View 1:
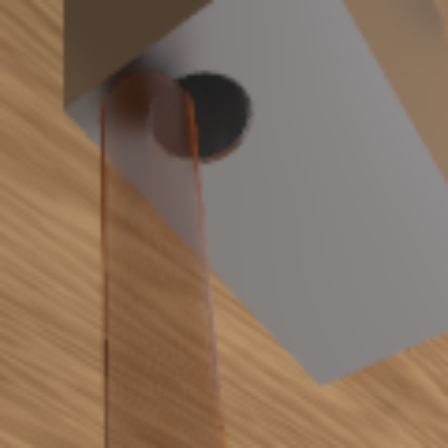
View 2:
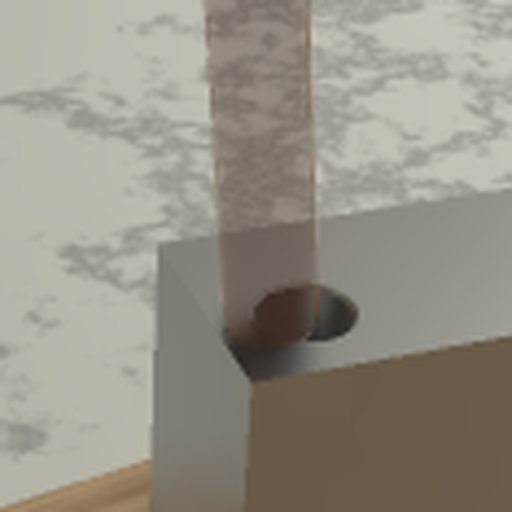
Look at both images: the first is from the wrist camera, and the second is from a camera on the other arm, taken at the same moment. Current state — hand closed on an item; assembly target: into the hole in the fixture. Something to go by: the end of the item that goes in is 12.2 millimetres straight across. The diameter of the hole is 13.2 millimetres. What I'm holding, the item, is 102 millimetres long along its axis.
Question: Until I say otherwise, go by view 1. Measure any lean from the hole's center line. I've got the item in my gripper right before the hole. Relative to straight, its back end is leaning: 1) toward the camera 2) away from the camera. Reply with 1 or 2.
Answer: 1

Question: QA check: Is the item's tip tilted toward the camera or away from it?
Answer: The tip is tilted 6° away from the camera.

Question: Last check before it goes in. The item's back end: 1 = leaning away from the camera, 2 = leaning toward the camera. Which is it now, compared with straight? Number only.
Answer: 2

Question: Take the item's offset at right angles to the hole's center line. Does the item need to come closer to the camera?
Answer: No.

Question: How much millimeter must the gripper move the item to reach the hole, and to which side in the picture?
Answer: 6.8 mm to the right
